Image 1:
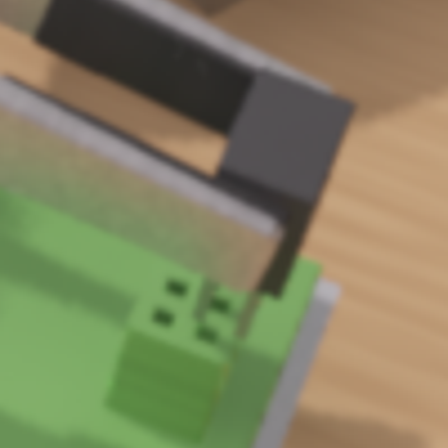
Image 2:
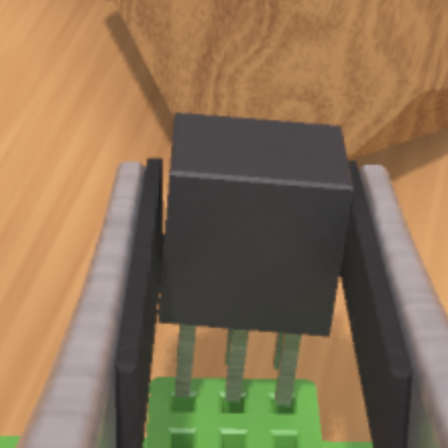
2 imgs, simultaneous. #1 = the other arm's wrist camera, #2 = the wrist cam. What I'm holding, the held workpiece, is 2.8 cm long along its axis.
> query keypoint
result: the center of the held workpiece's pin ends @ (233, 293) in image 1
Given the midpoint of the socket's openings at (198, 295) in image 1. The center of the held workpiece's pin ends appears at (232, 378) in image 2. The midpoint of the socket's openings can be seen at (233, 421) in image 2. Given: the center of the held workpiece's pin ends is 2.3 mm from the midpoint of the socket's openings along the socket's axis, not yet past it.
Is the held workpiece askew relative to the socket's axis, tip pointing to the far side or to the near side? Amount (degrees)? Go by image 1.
Far side, 4°
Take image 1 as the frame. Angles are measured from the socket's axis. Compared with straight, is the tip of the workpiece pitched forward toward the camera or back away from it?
The tip is pitched back away from the camera.
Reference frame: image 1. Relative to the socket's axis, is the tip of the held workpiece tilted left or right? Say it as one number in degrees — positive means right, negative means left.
0
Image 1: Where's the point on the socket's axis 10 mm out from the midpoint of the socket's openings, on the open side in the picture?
(219, 235)
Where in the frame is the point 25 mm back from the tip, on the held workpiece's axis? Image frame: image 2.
(257, 171)
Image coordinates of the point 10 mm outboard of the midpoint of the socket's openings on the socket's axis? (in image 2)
(235, 342)
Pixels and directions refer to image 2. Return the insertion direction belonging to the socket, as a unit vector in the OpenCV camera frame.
[0.00, 0.91, 0.42]
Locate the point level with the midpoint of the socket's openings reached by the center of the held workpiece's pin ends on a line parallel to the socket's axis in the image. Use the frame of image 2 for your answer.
(232, 395)
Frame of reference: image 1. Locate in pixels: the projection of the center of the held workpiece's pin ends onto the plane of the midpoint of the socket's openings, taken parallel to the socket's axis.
(228, 306)
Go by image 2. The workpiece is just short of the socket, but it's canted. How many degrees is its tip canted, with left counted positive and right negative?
+4°
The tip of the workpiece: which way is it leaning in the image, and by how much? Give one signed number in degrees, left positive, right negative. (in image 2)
4°
